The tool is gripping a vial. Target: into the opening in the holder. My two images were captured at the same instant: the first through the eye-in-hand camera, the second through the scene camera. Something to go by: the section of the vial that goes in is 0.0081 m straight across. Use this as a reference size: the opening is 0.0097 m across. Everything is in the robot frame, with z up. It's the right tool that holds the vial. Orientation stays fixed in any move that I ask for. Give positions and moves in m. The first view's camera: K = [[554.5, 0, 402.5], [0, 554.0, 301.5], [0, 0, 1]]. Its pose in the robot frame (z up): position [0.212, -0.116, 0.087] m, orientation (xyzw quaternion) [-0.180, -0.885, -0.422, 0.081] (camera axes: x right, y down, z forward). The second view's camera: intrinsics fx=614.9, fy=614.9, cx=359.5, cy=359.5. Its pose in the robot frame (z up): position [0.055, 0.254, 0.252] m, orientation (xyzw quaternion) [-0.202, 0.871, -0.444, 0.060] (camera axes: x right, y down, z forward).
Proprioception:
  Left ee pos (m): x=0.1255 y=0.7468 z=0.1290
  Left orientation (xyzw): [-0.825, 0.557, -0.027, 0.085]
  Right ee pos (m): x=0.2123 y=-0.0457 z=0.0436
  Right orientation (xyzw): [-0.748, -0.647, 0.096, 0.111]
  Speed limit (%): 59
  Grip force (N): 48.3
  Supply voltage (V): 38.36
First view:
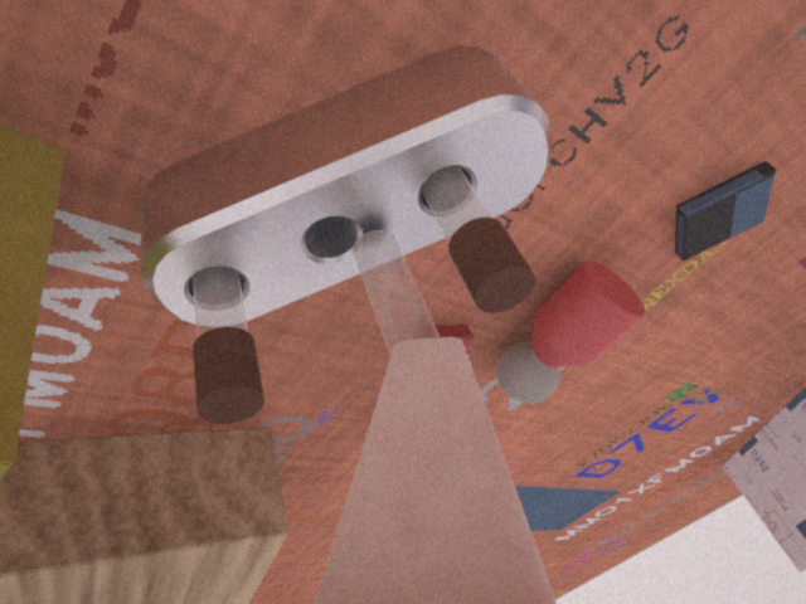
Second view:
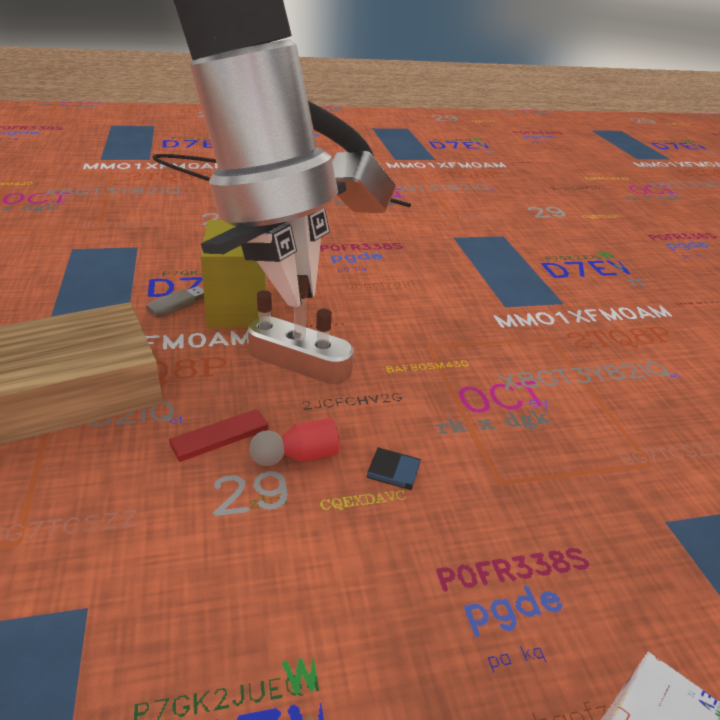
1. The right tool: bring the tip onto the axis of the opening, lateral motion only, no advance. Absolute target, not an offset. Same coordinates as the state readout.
x=0.2188 y=-0.0489 z=0.0436
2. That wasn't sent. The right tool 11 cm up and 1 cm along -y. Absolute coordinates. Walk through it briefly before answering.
Now at x=0.2123 y=-0.0457 z=0.0436
Move by x=0.0000 y=-0.0100 z=0.1100
x: 0.2123 + 0.0000 = 0.2123
y: -0.0457 - 0.0100 = -0.0557
z: 0.0436 + 0.1100 = 0.1536
So: x=0.2123 y=-0.0557 z=0.1536
